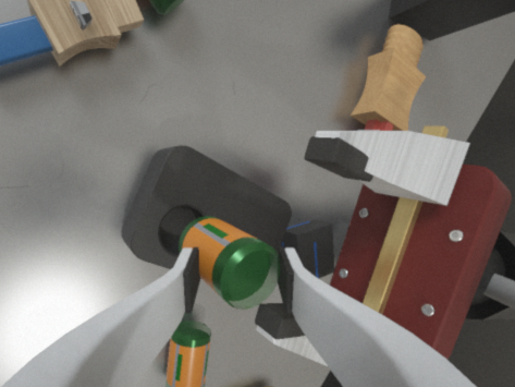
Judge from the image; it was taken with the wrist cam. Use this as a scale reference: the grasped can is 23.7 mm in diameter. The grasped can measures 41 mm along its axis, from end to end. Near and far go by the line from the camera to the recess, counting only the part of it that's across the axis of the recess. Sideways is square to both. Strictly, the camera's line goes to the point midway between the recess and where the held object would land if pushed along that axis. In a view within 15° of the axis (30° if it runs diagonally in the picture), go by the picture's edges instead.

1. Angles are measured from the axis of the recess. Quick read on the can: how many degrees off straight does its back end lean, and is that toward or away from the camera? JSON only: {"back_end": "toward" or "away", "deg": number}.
{"back_end": "away", "deg": 5}
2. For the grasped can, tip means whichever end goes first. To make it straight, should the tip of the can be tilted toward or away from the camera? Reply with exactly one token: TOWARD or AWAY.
AWAY
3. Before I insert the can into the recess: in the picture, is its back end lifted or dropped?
Dropped
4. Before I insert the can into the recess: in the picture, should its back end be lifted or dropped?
Lifted
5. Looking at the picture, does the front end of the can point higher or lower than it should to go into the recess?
higher
